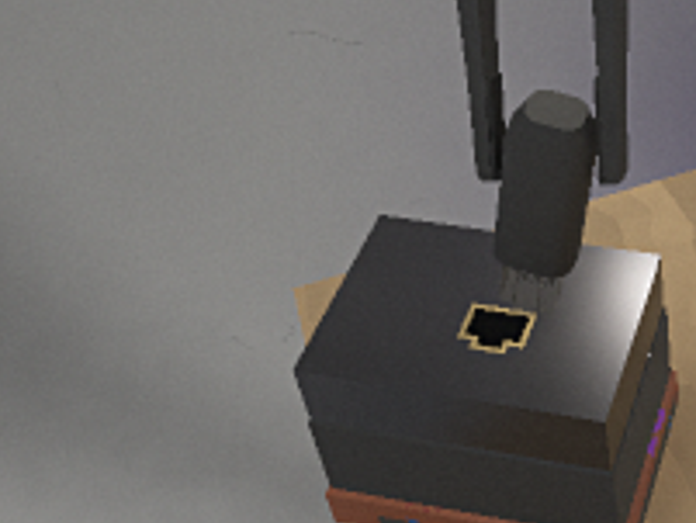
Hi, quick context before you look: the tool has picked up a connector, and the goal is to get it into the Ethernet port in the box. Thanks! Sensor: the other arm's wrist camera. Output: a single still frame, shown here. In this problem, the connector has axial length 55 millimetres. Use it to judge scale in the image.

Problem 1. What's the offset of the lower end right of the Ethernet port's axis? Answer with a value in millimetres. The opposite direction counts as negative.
7.8

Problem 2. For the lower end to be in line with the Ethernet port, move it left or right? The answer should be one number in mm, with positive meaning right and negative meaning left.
-7.8

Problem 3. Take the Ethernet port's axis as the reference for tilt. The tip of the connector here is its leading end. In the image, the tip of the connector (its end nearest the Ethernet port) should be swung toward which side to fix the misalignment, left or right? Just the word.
right

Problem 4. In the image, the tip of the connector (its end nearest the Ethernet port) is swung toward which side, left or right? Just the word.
left

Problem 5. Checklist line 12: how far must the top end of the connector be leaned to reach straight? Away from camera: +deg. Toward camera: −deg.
5.0°

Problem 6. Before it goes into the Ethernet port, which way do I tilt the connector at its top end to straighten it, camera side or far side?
Far side

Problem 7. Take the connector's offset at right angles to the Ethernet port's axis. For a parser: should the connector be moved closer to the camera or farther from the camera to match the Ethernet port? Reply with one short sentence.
It should be moved closer to the camera.

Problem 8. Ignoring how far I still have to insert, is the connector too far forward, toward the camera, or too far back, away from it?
It's too far back.
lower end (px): [530, 295]
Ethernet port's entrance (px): [497, 325]
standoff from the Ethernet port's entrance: 3.0 mm
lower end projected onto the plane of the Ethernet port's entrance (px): [532, 305]
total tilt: 11.7°
